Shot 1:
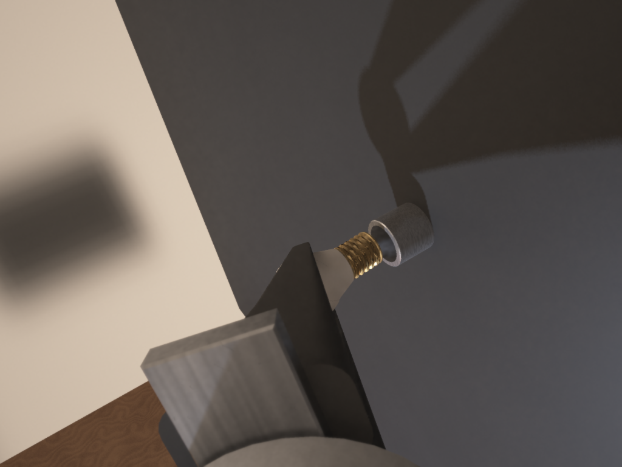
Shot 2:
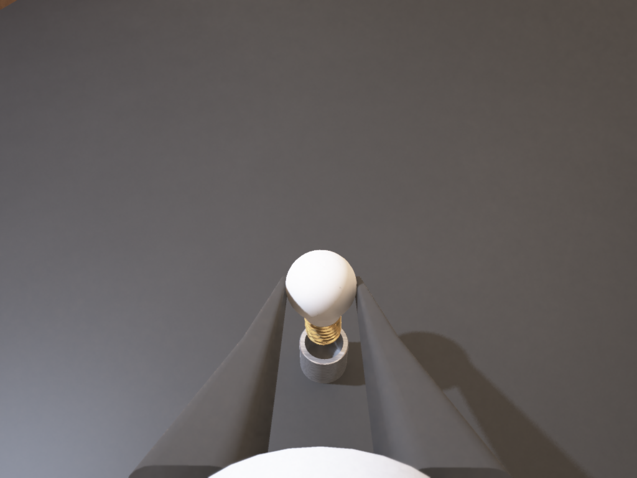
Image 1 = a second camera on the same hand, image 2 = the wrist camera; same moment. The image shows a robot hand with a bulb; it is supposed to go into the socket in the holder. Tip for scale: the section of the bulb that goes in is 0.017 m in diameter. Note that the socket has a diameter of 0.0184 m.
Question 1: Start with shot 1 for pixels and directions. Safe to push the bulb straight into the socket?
No. Swing the bulb's back end 2.7 degrees toward the top of the picture, pivoting on its leading end. Shift the bulb 1.4 mm toward the bottom of the picture and 3.6 mm nearer to the camera. Then push it straight in.
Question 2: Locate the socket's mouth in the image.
(383, 243)
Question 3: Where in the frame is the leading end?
(371, 246)
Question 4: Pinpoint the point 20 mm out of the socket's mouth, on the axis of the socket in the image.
(347, 264)
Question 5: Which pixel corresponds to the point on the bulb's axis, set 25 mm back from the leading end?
(327, 274)
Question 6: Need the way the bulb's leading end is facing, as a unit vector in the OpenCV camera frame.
[0.82, -0.47, 0.32]
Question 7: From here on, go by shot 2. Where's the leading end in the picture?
(323, 330)
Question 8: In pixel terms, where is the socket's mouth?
(324, 341)
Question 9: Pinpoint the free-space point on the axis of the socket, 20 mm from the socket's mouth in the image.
(324, 318)
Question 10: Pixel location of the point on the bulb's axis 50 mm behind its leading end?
(320, 264)
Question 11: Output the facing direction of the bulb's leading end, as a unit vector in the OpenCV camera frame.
[0.04, 0.67, 0.74]
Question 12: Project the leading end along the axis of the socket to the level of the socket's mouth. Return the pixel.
(323, 334)
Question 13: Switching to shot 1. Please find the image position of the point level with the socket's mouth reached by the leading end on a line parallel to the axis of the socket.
(378, 243)
